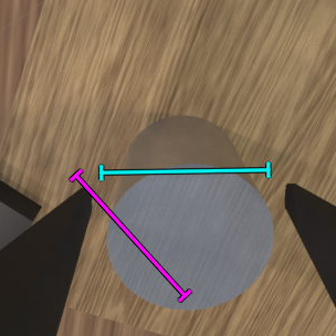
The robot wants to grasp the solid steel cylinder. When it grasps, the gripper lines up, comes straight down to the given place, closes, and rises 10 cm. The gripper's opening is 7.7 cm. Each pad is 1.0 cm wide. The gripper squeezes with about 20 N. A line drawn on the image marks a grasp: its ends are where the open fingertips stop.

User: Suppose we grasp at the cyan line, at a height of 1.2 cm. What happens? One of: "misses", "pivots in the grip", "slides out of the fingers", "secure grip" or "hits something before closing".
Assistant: secure grip
